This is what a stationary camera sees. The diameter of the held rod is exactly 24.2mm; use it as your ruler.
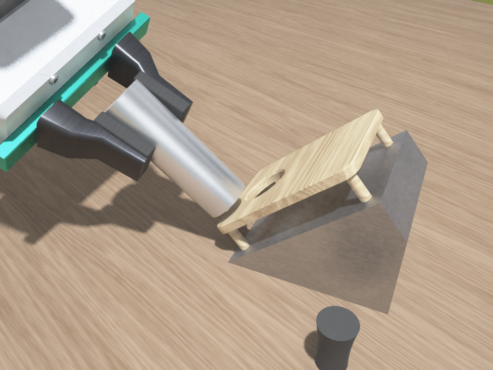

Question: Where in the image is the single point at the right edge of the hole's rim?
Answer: x=283, y=170

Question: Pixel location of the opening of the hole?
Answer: x=264, y=184

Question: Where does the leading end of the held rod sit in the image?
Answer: x=227, y=199

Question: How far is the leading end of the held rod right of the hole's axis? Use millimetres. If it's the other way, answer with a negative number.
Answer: -20.0

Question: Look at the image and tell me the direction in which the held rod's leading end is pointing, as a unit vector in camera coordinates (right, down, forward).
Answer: [0.68, 0.66, 0.32]

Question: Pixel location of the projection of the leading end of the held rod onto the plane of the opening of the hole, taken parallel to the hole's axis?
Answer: x=235, y=209

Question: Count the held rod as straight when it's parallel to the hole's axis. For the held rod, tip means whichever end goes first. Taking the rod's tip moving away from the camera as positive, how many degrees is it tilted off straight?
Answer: 6°

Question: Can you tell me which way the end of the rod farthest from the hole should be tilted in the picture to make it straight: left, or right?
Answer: Right

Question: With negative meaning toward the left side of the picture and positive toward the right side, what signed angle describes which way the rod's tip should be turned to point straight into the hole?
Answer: -8°

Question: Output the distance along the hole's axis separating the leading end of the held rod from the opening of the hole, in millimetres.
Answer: 6.6

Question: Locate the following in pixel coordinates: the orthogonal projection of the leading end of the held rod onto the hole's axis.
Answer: x=257, y=174
